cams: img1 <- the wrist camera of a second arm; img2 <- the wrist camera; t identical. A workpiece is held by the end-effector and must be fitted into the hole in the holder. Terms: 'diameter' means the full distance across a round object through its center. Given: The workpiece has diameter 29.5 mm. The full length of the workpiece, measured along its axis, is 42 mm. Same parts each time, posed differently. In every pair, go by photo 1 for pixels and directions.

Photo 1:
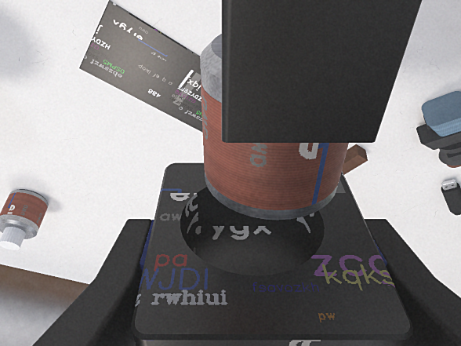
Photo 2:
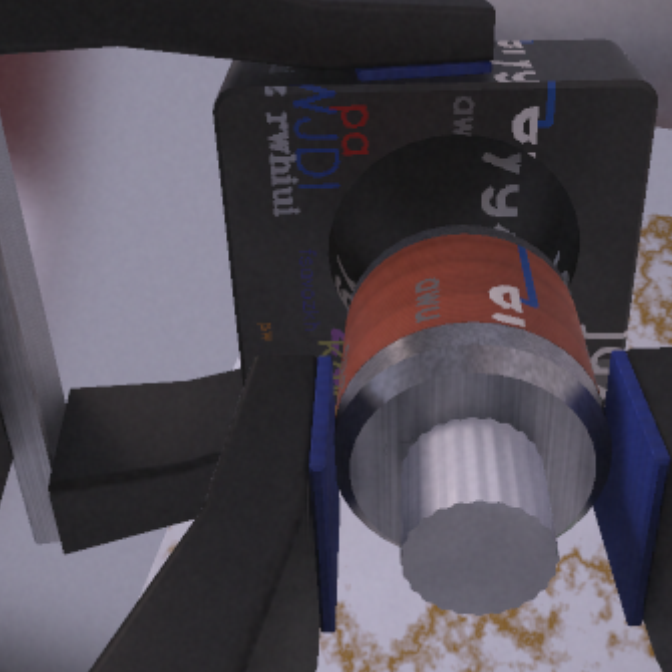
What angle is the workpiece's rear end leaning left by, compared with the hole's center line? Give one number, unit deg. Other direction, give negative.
-0.2

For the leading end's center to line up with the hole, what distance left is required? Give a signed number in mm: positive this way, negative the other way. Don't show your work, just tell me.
+3

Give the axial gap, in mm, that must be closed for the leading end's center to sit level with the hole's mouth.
12 mm

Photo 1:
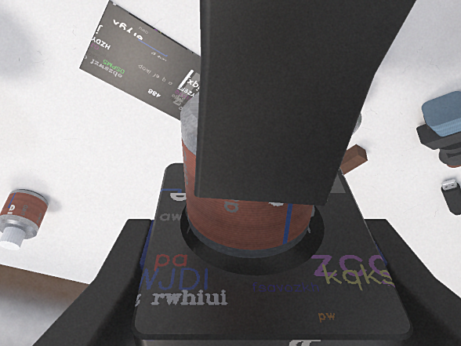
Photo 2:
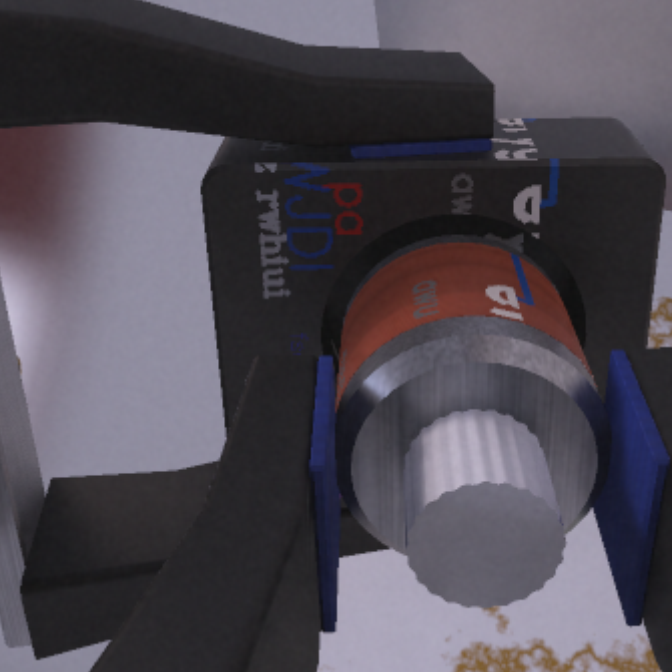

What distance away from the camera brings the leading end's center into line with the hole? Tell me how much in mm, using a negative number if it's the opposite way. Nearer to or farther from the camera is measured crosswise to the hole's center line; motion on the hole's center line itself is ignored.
0

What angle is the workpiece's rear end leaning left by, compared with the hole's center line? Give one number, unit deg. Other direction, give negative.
+0.1

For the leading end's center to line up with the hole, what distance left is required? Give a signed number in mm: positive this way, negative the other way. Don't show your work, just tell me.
-1

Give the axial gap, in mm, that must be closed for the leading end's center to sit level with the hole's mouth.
0 mm

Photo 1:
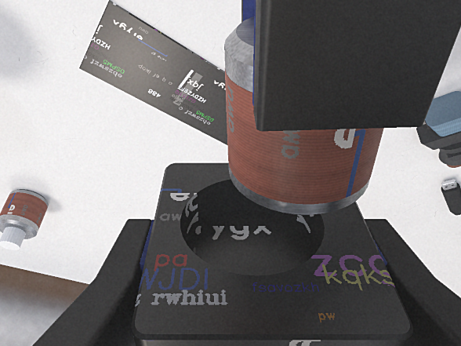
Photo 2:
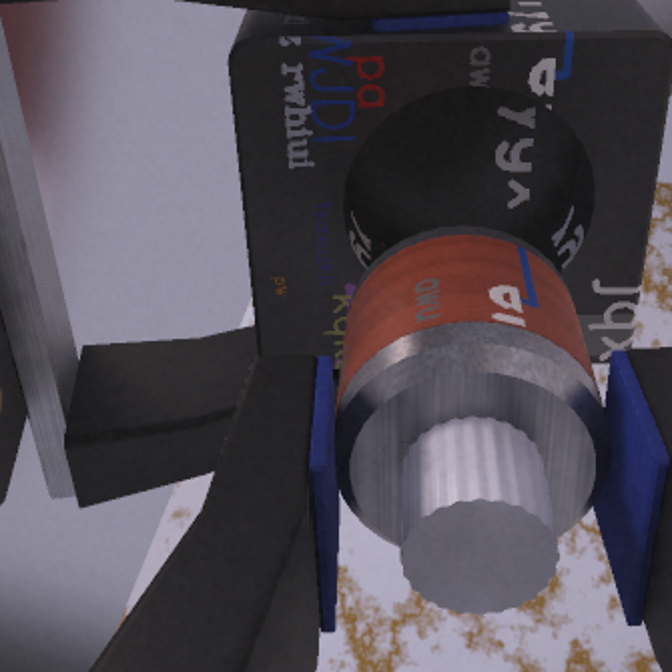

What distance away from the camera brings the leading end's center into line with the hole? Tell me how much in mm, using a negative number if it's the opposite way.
+1

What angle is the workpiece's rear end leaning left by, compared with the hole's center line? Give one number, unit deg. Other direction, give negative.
+1.9

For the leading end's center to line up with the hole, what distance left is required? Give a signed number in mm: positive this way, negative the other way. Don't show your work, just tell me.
+9

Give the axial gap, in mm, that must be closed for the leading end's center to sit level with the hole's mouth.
15 mm

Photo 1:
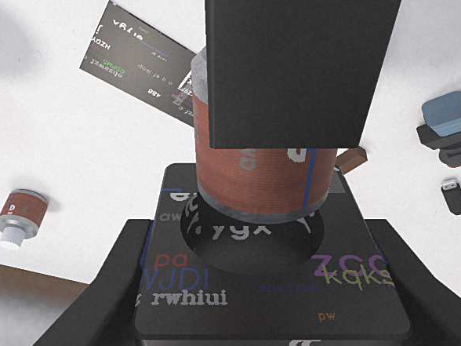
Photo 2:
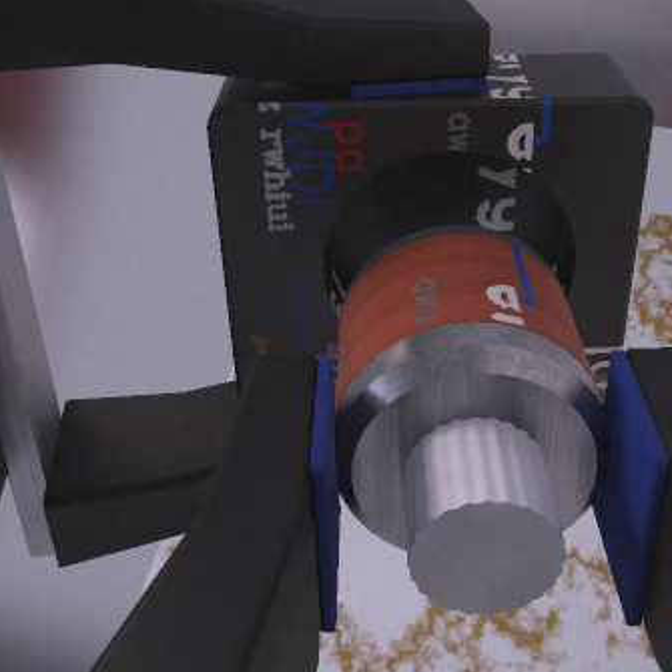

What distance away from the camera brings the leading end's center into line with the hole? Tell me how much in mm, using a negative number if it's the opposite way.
0

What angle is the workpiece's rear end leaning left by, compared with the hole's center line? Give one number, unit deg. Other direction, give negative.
+0.2

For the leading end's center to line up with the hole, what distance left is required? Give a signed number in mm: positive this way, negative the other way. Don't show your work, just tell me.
+2

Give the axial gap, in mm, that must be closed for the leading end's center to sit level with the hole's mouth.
10 mm

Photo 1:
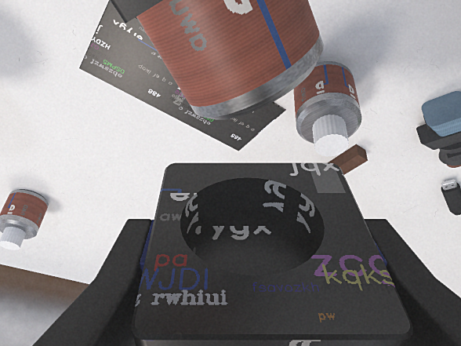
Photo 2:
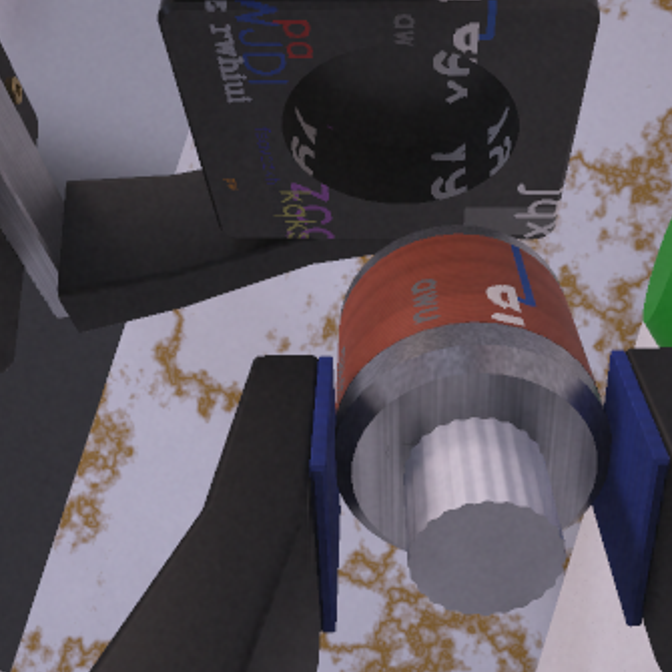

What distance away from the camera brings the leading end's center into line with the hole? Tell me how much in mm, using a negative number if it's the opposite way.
-7

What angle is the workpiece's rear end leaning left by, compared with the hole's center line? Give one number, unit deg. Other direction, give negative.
+28.1

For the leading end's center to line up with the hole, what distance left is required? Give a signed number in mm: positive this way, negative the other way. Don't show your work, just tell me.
0

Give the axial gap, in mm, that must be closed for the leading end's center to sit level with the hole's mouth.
32 mm

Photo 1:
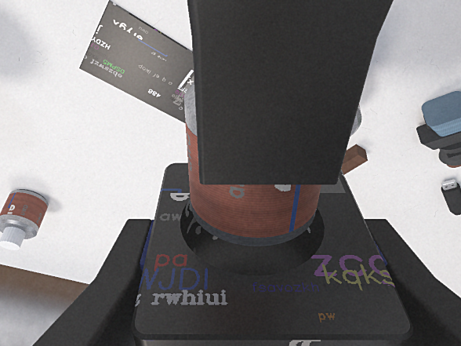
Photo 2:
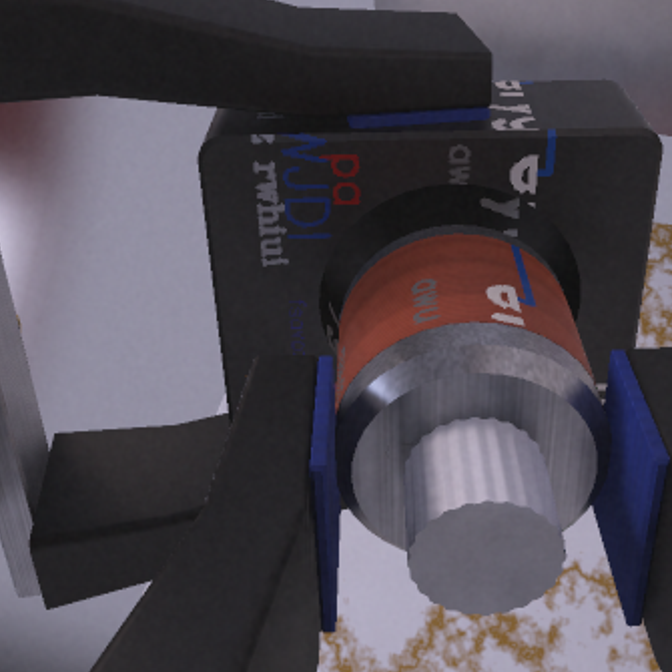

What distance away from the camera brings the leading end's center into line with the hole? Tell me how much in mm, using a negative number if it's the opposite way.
0

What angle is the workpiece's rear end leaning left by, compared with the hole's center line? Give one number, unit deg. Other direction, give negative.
0.0

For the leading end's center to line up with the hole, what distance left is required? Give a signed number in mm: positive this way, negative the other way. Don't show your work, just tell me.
0

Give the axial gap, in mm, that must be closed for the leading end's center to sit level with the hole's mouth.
4 mm
